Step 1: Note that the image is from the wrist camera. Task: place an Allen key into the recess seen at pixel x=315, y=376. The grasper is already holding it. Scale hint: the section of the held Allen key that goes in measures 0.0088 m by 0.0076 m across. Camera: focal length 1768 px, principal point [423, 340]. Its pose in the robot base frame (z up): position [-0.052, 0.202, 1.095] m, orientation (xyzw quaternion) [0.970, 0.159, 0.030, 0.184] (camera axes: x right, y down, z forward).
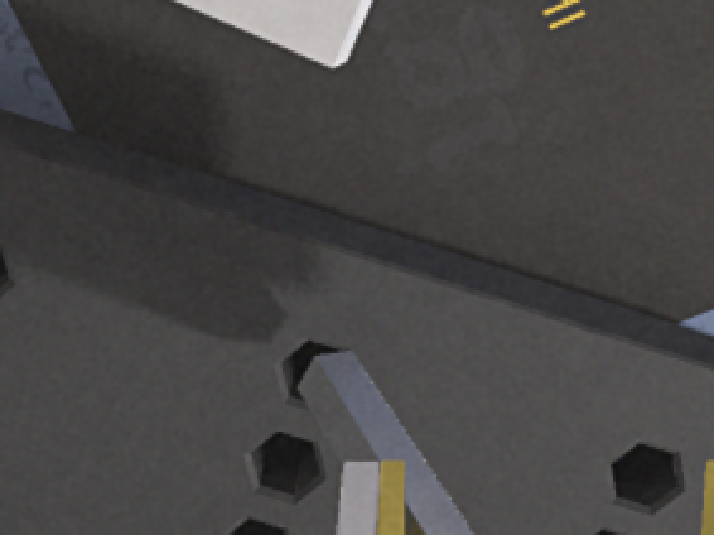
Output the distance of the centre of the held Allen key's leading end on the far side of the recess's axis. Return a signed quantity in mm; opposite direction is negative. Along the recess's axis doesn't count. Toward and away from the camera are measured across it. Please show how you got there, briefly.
Leading end at [332, 379], recess at [315, 376]
Gap along the axis ≈ 10.8 mm
Pushed straight in, it lands at [336, 345]
Its miss has a component of 33.0 px toward the camera
Scale that way ≈ 7.54 px/mm
Offset = 33.0 / 7.54 = 4.4 mm
So: -4.4
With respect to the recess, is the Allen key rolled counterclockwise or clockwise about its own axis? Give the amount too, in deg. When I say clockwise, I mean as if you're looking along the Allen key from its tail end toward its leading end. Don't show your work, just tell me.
Counterclockwise, 19 degrees
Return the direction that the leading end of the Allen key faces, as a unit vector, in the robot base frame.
[-0.36, 0.00, -0.93]
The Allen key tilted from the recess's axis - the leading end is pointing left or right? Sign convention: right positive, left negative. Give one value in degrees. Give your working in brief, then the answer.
Leading end at [332, 379]
30 mm back along its center line: [418, 517]
If it were straight, that would be at [318, 495]
The difference has a component of 102.9 px right
At about 9.83 px/mm, that's 102.9 / 9.83 = 10.5 mm
Its tail end leans asin(10.5 / 30) = 20° that way, so its leading end points left
So: -20
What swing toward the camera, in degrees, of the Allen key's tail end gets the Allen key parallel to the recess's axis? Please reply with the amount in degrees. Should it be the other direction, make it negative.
4
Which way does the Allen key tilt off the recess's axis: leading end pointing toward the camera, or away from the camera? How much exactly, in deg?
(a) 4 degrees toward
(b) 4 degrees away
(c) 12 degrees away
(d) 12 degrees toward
a
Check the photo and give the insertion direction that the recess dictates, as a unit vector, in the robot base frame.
[0.00, 0.00, -1.00]
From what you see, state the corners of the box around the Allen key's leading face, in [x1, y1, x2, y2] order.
[303, 353, 361, 406]
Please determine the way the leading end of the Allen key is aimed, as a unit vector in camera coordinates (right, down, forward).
[-0.34, -0.45, 0.83]
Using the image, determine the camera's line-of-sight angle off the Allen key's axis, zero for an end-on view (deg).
34 degrees
